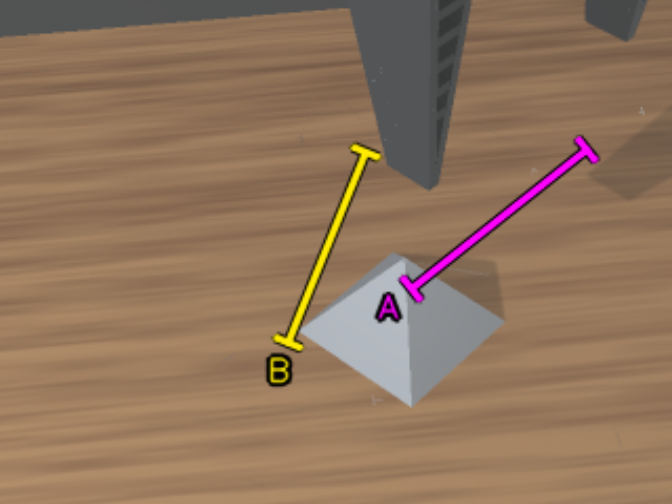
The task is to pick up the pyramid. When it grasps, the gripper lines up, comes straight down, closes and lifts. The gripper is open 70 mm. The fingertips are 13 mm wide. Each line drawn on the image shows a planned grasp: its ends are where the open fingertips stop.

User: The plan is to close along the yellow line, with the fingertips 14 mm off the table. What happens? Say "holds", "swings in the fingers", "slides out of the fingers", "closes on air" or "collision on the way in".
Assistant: closes on air
